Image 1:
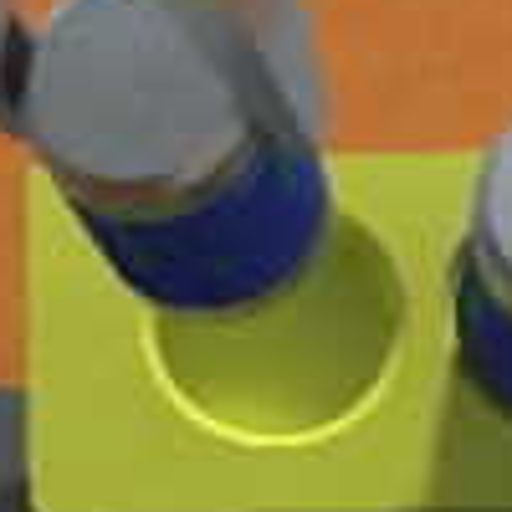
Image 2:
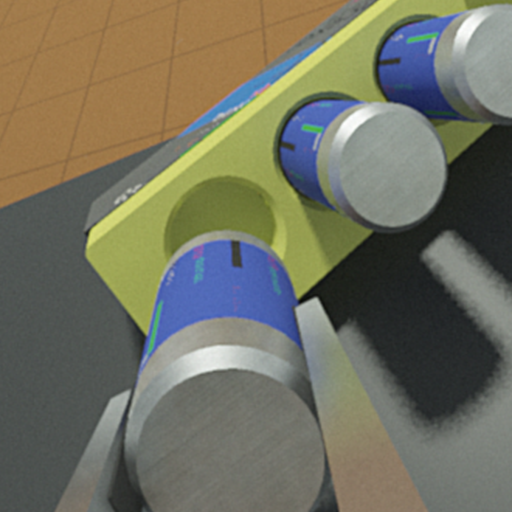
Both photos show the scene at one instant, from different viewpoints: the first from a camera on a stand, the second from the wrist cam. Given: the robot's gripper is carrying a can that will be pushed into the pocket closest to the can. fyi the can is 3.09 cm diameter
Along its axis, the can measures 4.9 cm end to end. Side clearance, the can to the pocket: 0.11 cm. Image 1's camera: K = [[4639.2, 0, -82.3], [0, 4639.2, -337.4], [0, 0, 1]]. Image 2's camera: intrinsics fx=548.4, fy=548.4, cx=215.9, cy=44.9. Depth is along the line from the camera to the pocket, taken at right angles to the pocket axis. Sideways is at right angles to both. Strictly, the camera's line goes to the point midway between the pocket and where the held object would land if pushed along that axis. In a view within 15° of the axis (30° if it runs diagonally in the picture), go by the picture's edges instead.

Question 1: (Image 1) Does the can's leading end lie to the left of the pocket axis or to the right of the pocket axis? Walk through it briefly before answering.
Leading end at [220, 218], pocket at [273, 317]
Gap along the axis ≈ 34.8 mm
Pushed straight in, it lands at [223, 308]
Its miss has a component of 50.3 px left
Scale that way ≈ 7.23 px/mm
Offset = 50.3 / 7.23 = 7.0 mm
=> left
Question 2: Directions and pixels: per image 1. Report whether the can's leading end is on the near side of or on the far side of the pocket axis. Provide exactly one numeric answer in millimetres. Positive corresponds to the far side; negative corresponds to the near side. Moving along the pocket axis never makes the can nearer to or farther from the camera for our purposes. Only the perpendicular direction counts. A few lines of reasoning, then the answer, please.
Image 1: leading end at [220, 218], pocket at [273, 317]
Image 2: leading end at [225, 293], pocket at [226, 239]
Let g be the gap along the axis, d the offset away from image 1's camera, and s the offset to the right in image 1
s ≈ -7.0 mm
In image 1 it looks 13.0 mm out along the axis: 0.34 g + 0.94 d + 0.01 s = 13.0
In image 2 it looks 9.5 mm out along the axis: 0.3 g - 0.95 d - 0.03 s = 9.5
Solving: g = 35.0 mm, d = 1.3 mm
=> 1.3
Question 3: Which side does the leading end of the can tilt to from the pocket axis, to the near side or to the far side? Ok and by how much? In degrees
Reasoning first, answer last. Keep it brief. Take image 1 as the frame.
Leading end at [220, 218]
30 mm back along its center line: [168, 134]
If it were straight, that would be at [217, 132]
The difference has a component of 0.9 px to the far side
At about 7.36 px/mm, that's 0.9 / 7.36 = 0.1 mm
Its rear end leans asin(0.1 / 30) = 0° that way
=> 0°
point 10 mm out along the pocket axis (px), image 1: [273, 292]
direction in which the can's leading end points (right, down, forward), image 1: [0.27, 0.46, 0.85]
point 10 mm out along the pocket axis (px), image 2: [232, 248]
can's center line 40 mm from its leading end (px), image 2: [229, 415]
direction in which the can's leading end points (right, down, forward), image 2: [0.00, -0.03, 1.00]
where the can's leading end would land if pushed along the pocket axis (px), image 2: [204, 250]
